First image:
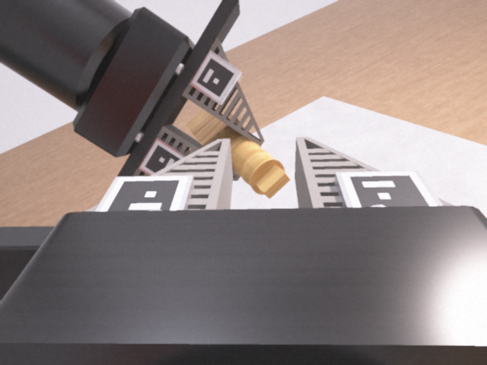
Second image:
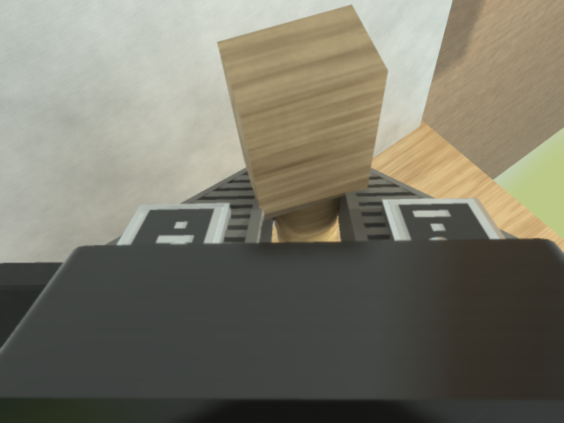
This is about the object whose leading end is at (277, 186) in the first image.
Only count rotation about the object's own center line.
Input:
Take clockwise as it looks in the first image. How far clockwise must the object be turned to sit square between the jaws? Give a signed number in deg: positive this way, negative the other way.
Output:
-17

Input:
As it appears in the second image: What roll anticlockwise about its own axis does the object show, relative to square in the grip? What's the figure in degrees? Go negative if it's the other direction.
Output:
+17

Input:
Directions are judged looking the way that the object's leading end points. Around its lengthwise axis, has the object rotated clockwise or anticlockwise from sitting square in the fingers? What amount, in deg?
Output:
Anticlockwise, 17 deg

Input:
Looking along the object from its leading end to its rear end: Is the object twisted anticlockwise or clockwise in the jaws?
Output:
Clockwise
